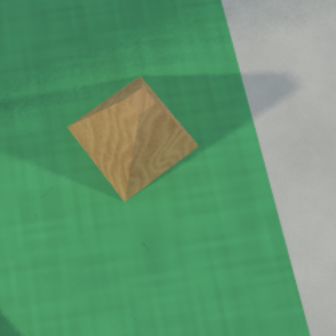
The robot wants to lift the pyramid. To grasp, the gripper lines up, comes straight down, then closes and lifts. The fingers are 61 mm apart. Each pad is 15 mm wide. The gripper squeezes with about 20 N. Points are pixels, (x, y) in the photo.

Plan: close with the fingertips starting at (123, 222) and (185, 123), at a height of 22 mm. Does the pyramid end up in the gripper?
No.
